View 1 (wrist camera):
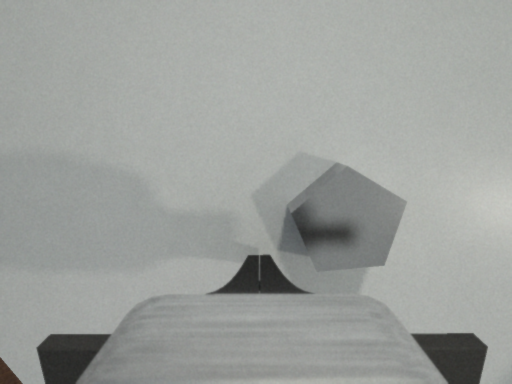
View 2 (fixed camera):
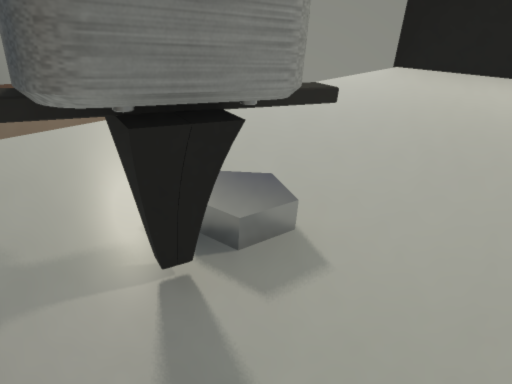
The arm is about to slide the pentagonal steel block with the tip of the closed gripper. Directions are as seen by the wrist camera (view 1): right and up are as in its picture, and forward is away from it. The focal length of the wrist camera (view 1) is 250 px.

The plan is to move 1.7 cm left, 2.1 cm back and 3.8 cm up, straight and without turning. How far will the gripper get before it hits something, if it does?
All the way
